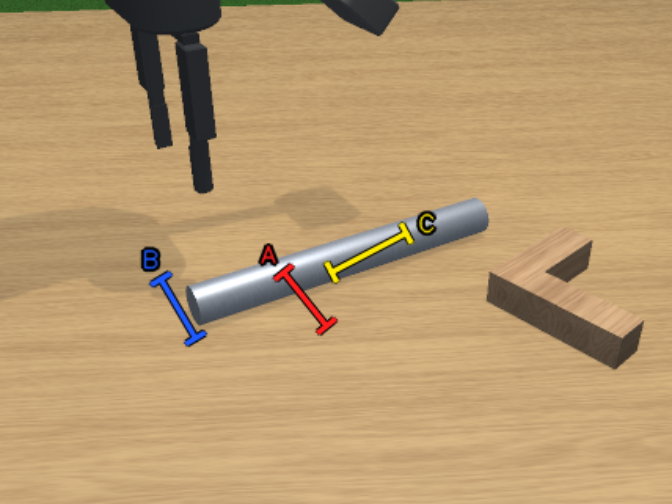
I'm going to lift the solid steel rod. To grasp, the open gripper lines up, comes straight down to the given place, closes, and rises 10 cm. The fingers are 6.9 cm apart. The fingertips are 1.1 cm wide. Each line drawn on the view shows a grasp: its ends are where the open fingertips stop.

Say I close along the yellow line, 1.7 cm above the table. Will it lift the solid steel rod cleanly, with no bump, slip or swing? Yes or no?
No
